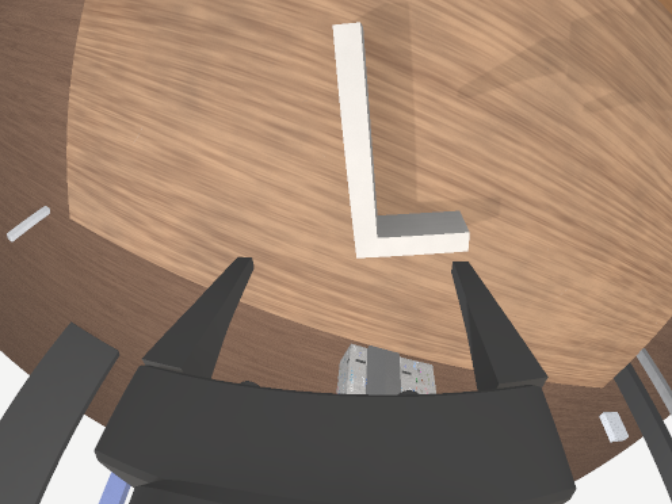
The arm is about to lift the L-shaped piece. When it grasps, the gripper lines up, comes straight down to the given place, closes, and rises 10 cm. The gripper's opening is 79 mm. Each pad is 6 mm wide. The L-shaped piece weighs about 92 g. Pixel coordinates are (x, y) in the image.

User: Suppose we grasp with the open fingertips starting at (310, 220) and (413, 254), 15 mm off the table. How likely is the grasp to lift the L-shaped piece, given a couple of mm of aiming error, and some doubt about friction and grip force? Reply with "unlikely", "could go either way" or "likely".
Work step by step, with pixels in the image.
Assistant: Way in: clear.
The fingers overlap it by 18 mm from their tips.
They only catch its edge, so the first finger pushes it aside.
Answer: unlikely
